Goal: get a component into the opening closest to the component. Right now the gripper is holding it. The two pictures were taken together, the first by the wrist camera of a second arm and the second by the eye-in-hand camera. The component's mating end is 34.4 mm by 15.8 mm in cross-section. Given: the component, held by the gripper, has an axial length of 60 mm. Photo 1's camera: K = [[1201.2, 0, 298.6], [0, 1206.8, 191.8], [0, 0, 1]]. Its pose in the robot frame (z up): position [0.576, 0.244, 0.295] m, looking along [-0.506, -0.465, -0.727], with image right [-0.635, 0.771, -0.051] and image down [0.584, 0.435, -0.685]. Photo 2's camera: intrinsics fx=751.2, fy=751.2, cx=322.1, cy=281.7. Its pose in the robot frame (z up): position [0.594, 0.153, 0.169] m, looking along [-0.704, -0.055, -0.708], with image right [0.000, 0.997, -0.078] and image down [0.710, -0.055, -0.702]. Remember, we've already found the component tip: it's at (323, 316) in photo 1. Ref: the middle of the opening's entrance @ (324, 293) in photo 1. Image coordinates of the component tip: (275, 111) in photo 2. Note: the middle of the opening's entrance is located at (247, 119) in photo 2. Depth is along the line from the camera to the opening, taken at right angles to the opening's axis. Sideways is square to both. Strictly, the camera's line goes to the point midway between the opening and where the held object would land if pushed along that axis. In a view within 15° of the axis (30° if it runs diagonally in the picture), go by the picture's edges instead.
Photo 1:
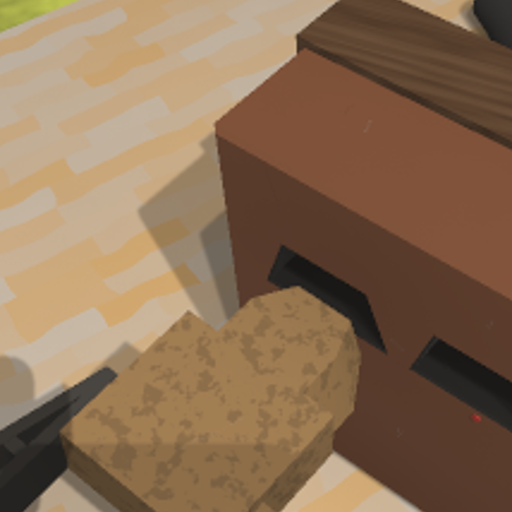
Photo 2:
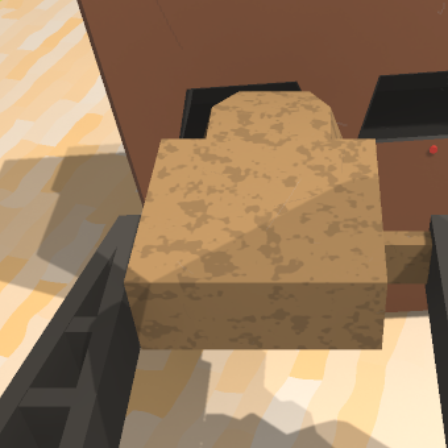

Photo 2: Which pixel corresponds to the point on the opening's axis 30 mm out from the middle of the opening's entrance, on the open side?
(237, 201)
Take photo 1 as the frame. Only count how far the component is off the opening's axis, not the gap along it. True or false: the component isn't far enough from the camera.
True
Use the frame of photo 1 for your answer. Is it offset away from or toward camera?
Toward
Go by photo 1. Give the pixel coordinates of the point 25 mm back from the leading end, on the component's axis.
(250, 391)
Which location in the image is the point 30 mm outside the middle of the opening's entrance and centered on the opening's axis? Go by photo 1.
(240, 378)
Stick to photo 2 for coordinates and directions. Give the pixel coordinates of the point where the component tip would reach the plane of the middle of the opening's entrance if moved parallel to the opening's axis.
(277, 87)
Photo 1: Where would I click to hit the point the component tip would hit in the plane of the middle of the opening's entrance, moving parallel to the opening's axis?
(350, 288)
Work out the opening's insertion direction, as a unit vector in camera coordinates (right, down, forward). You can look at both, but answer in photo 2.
[0.00, -0.71, 0.70]
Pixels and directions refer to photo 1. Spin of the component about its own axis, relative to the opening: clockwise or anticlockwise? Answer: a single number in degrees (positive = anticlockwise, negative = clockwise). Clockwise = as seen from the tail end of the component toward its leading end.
-4
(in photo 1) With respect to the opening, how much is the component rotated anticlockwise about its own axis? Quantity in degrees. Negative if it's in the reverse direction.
-4
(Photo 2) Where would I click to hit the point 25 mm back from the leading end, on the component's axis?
(269, 183)
